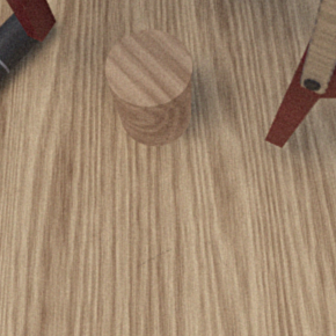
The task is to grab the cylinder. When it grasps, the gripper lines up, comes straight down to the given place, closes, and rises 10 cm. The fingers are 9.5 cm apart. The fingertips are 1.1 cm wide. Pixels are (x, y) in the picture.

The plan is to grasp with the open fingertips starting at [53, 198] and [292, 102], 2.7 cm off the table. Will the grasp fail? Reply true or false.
true
